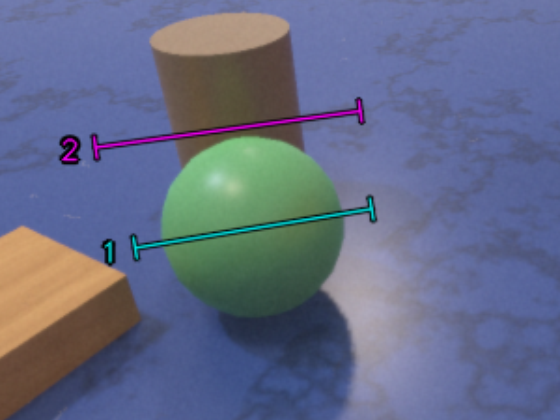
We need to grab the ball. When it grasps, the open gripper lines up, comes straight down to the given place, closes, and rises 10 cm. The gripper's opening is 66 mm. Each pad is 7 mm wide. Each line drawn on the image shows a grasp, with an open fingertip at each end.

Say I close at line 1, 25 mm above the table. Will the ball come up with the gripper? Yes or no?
Yes
